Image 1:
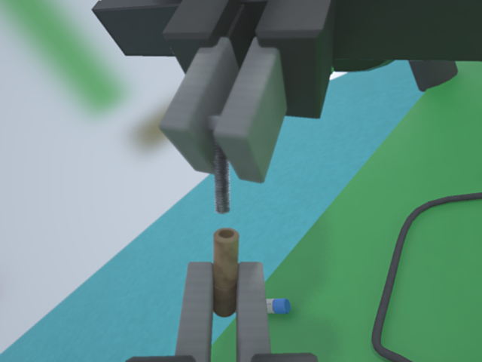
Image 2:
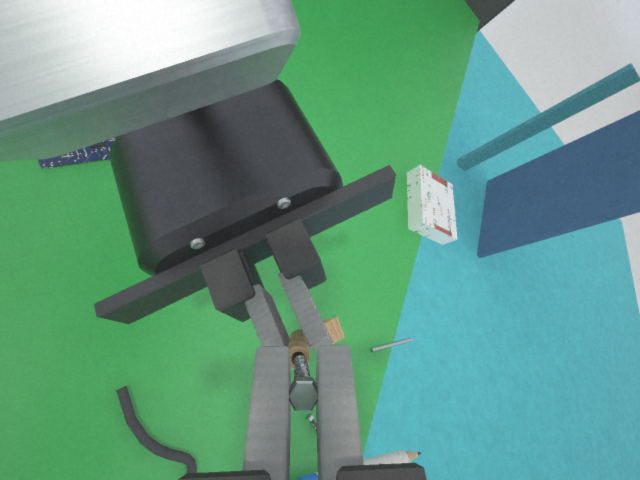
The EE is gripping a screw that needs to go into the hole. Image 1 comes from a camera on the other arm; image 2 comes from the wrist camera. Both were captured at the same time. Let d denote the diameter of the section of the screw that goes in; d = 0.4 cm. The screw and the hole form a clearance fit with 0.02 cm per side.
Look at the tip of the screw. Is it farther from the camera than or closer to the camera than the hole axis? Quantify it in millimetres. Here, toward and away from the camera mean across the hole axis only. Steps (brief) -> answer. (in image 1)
Image 1: tip at x=222, y=211, hole at x=226, y=233
Image 2: tip at x=300, y=361, hole at x=298, y=358
Let g be the gap along the axis, d the offset away from image 1's camera, and s the offset to the right in image 1
s ≈ -1.2 mm
In image 1 it looks 5.8 mm out along the axis: 0.84 g + 0.54 d + 0.01 s = 5.8
In image 2 it looks 0.8 mm out along the axis: 0.26 g + 0.84 d + 0.47 s = 0.8
Solving: g = 7.3 mm, d = -0.6 mm
=> 0.6 mm closer
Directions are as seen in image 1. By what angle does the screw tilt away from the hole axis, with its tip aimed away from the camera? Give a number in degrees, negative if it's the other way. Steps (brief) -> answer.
Tip at x=222, y=211
10 mm back along its center line: x=221, y=174
If it were straight, that would be at x=223, y=175
The difference has a component of 0.4 px farther from the camera
At about 1.37 px/mm, that's 0.4 / 1.37 = 0.3 mm
Its back end leans asin(0.3 / 10) = 2° that way, so its tip points closer to the camera
=> -2
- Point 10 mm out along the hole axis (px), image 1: x=227, y=200
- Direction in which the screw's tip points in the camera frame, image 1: [-0.02, 0.94, 0.34]
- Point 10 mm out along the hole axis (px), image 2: x=297, y=369
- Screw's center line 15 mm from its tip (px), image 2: x=302, y=380
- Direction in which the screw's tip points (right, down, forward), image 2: [-0.10, 0.06, 0.99]
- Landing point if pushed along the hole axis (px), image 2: x=300, y=354
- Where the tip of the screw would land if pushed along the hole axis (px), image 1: x=222, y=235
